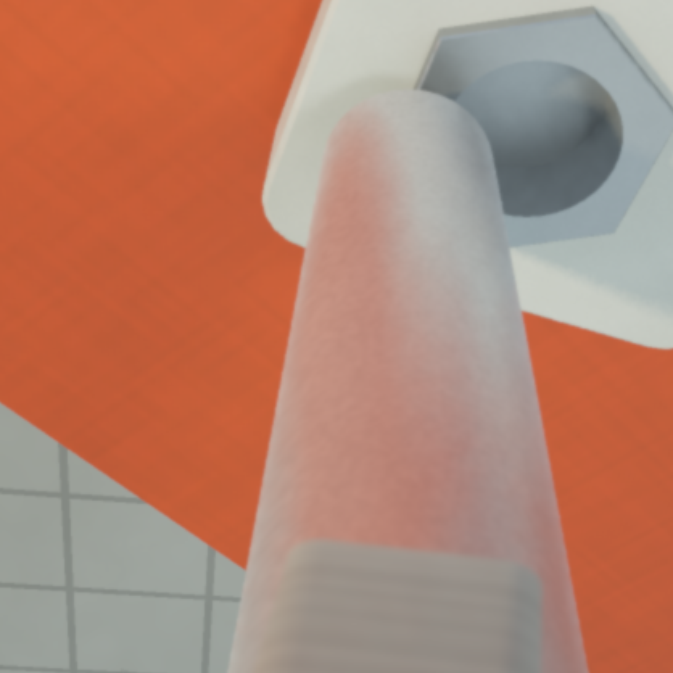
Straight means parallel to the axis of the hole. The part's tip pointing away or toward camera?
away
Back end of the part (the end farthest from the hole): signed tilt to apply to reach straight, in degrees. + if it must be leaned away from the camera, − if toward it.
8.1°
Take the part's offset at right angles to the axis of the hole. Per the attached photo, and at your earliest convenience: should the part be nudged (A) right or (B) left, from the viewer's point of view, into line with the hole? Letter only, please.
A
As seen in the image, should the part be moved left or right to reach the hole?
Right
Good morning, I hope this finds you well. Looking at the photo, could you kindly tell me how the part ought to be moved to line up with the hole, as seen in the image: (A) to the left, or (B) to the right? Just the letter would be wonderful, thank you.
B
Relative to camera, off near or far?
Near
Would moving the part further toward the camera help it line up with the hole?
No
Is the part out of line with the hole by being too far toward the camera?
Yes
